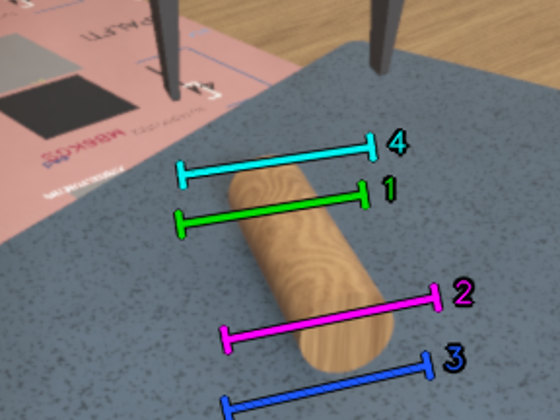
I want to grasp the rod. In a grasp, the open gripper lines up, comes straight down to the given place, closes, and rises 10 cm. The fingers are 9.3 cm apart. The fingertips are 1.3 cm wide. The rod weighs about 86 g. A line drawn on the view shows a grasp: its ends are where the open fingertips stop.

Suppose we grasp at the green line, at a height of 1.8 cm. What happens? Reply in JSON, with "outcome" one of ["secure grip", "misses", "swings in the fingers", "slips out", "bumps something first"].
{"outcome": "secure grip"}
